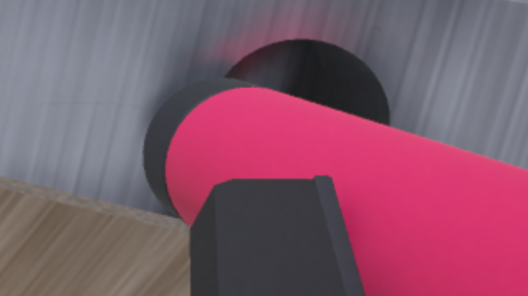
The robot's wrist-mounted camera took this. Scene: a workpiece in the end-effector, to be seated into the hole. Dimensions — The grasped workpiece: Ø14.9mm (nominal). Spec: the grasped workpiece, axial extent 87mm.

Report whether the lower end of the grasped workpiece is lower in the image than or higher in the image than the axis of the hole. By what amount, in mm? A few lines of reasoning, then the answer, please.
Leading end at [214, 150], hole at [297, 123]
Gap along the axis ≈ 4.0 mm
Pushed straight in, it lands at [212, 143]
Its miss has a component of 23.9 px down in the image
Scale that way ≈ 9.69 px/mm
Offset = 23.9 / 9.69 = 2.5 mm
=> lower, 2.5 mm

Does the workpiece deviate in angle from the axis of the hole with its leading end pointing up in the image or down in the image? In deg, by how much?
down, 1 deg

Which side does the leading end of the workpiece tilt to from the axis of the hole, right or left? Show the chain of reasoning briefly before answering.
Leading end at [214, 150]
30 mm back along its center line: [352, 222]
If it were straight, that would be at [242, 224]
The difference has a component of 112.3 px right
At about 14.64 px/mm, that's 112.3 / 14.64 = 7.7 mm
Its back end leans asin(7.7 / 30) = 15° that way, so its leading end points left
=> left

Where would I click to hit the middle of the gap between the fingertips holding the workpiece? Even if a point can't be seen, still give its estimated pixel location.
[432, 196]

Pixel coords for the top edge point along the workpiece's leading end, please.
[218, 86]

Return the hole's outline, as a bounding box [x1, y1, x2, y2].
[208, 39, 389, 205]

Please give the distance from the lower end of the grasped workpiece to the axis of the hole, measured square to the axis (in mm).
8.4 mm
